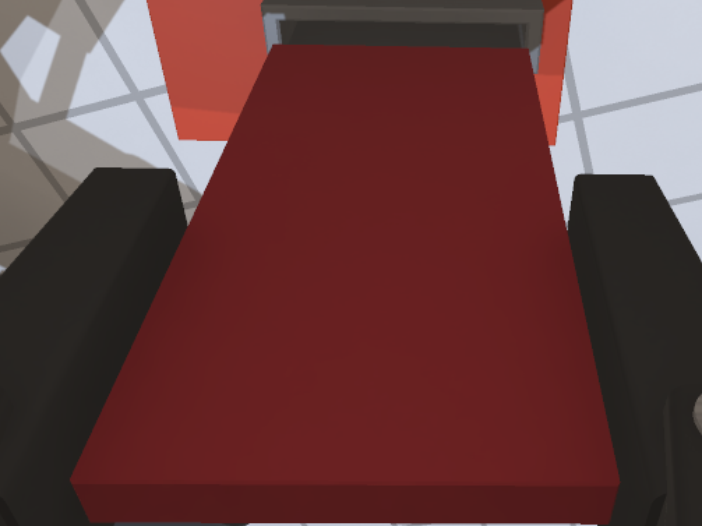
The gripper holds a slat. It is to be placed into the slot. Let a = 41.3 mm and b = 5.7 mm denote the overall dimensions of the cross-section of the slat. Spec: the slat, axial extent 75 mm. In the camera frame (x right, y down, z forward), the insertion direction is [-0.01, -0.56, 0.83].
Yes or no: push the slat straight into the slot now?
Yes. It's lined up and straight, so push it straight in.
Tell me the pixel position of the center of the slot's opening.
(403, 41)
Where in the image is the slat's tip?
(401, 61)
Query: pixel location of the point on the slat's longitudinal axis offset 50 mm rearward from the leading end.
(376, 274)
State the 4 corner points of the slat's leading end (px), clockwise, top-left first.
(273, 43), (528, 47), (525, 79), (277, 75)
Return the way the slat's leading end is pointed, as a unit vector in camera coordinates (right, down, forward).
[-0.01, -0.56, 0.83]
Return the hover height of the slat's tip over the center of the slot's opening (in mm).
7.5 mm
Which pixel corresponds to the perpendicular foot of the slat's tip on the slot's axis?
(401, 60)
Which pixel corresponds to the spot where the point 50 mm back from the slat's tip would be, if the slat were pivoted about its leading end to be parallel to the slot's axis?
(376, 275)
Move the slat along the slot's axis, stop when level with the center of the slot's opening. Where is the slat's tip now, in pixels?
(403, 41)
